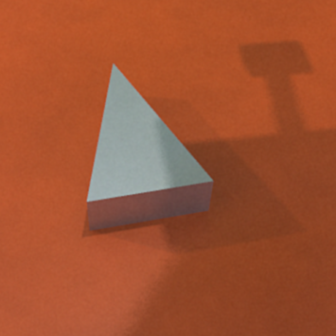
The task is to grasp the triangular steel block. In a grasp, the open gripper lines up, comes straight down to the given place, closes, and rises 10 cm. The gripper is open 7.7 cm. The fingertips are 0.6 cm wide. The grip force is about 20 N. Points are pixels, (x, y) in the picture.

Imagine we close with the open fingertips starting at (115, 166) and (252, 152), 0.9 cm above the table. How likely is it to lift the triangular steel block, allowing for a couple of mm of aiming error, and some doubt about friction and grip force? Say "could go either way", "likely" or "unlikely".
unlikely
